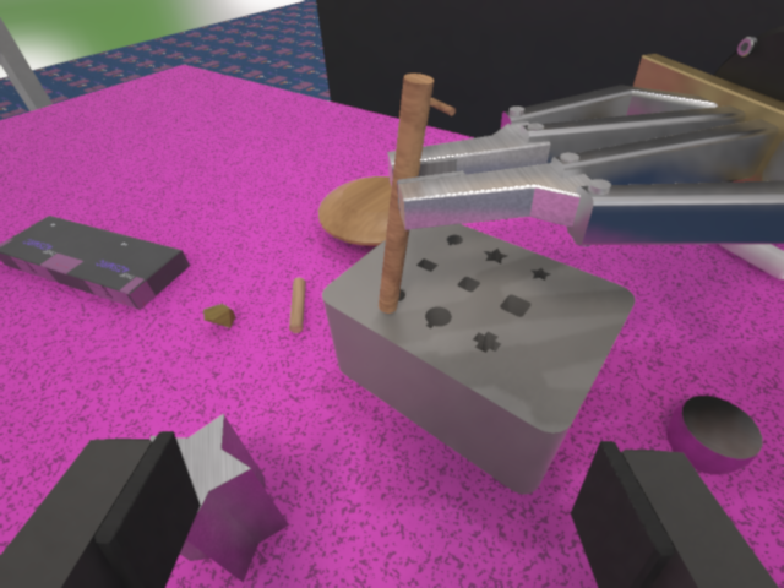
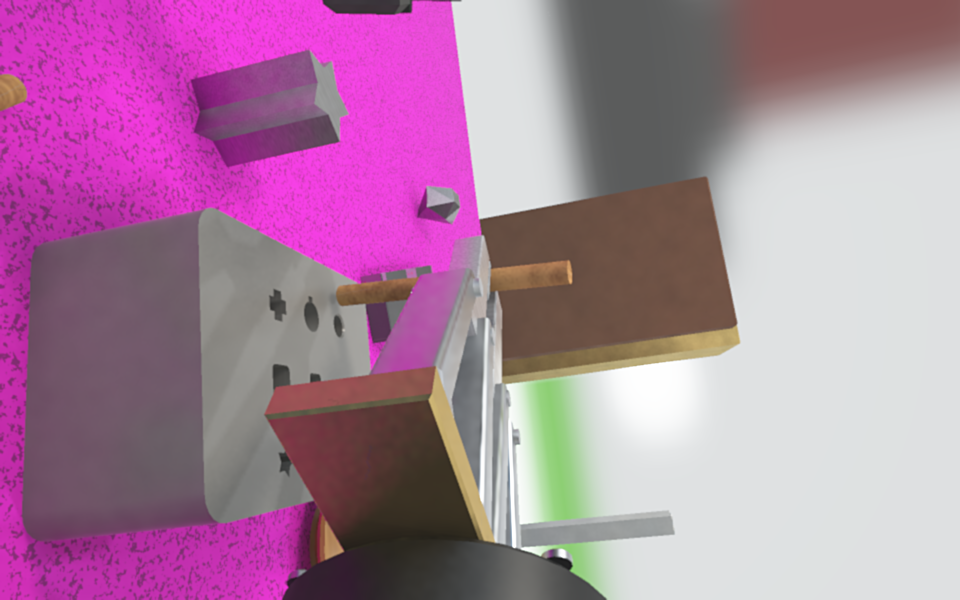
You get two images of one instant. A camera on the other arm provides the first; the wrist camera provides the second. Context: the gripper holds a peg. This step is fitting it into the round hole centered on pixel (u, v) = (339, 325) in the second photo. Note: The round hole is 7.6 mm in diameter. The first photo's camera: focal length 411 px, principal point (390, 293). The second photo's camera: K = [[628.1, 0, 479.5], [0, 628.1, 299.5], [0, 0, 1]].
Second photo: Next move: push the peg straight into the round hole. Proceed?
No. Swing the peg's back end 4° up in the image and 8° farther from the camera, pivoting on its tip. Shift the peg 9.9 mm down in the image and 1.5 mm farther from the camera. Then slide it straight in.
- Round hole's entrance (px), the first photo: (395, 294)
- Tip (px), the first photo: (387, 306)
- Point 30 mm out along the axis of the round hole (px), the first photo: (391, 230)
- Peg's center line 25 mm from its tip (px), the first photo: (395, 252)
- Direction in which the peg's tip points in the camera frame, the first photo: [-0.10, 0.71, 0.70]
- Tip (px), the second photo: (341, 295)
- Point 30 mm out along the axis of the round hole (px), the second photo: (423, 312)
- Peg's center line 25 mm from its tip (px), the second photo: (409, 288)
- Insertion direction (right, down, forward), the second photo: [-0.97, 0.16, 0.19]
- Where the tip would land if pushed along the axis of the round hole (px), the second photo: (332, 297)
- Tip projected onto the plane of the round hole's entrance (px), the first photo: (388, 312)
